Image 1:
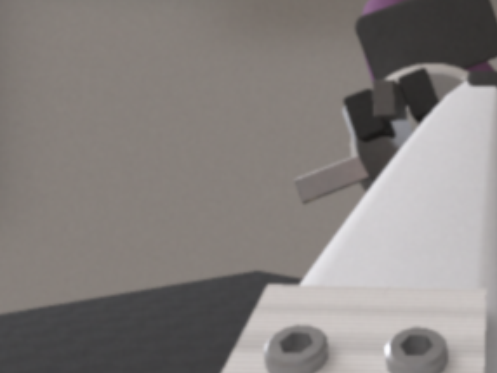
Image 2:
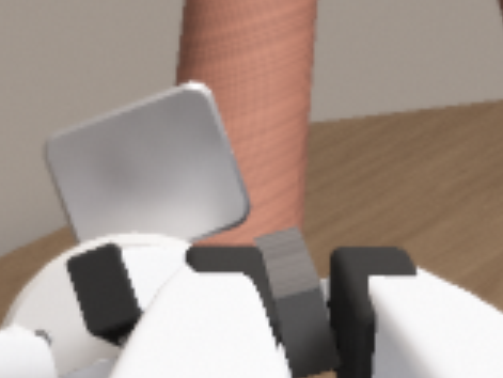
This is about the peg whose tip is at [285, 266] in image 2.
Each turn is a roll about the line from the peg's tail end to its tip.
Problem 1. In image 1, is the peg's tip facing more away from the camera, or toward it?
toward
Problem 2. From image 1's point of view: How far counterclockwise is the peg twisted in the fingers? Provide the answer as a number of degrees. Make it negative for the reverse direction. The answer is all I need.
-18
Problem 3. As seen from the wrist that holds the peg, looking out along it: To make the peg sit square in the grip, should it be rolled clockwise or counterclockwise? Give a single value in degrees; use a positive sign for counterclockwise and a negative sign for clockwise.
-18
